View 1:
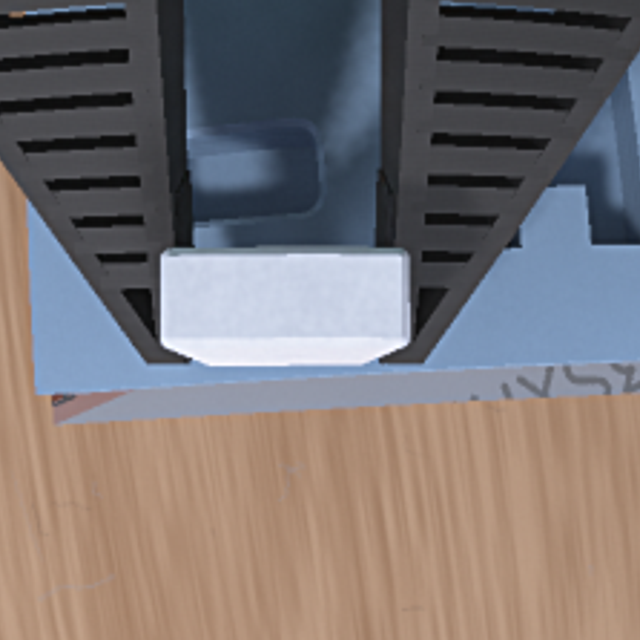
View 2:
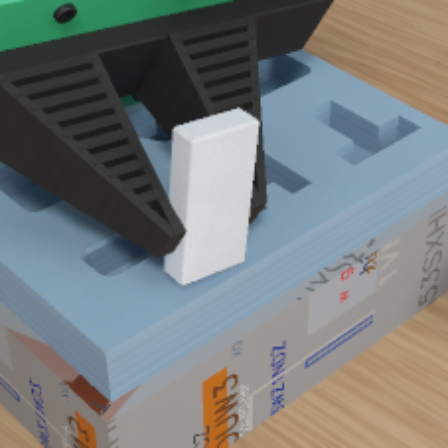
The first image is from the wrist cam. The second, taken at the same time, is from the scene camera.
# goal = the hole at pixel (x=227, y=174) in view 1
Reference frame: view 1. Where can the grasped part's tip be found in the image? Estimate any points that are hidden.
[285, 333]
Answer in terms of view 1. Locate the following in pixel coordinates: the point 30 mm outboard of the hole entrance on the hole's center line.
[159, 95]
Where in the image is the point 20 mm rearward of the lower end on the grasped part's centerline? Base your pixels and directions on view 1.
[284, 317]
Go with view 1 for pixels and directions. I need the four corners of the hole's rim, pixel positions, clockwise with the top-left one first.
[138, 142], [314, 122], [320, 209], [142, 226]
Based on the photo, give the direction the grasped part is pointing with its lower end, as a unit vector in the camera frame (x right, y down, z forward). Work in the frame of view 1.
[0.02, -0.06, 1.00]
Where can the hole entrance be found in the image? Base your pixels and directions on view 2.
[131, 245]
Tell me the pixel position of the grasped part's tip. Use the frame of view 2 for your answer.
[204, 267]
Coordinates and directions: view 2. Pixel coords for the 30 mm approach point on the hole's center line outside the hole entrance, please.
[122, 139]
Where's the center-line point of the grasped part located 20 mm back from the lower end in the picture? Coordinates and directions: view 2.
[211, 191]
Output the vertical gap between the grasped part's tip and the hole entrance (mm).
2.2
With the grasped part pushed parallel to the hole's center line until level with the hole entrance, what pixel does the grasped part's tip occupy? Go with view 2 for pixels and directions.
[204, 274]
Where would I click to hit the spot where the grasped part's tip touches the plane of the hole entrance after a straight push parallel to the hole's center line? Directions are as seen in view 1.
[287, 334]
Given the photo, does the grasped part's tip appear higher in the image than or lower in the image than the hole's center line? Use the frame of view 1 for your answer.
lower
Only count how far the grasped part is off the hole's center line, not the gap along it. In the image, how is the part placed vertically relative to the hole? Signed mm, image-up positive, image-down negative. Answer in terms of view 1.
-19.2 mm
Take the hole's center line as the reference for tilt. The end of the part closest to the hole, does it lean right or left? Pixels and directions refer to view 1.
It leans left.
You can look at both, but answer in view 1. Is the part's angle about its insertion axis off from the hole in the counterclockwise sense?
No.
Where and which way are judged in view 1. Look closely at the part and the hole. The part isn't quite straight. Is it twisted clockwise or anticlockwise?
clockwise
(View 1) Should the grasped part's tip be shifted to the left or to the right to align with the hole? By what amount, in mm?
7.2 mm left
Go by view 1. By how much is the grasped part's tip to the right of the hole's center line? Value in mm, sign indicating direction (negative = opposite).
7.2
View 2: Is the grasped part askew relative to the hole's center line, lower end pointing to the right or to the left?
left
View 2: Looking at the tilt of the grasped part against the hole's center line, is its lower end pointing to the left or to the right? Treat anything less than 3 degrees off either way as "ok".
left
